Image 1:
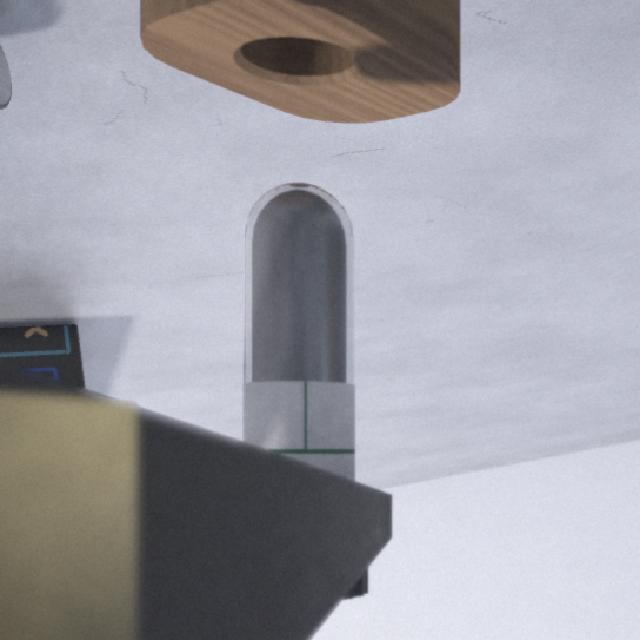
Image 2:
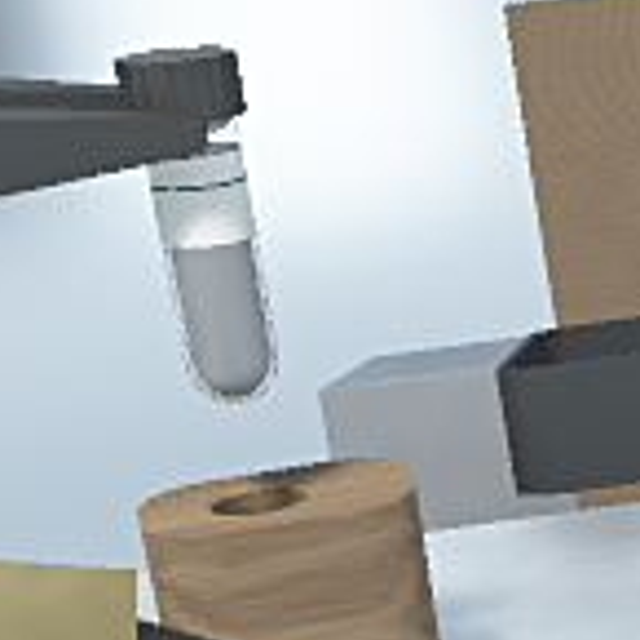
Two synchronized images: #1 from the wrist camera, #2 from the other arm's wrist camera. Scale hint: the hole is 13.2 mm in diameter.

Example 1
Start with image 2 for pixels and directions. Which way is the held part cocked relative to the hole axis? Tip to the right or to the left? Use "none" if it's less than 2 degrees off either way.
none
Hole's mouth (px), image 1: (299, 62)
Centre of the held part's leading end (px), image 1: (299, 184)
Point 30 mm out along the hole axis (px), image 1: (299, 319)
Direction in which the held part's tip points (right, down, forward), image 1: [0.00, -1.00, 0.00]
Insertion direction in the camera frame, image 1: [0.00, -1.00, 0.00]
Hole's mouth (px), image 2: (258, 498)
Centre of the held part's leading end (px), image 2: (239, 401)
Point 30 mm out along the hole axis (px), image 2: (219, 291)
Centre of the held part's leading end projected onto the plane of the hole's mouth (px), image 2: (257, 498)
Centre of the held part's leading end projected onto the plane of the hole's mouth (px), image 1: (299, 62)
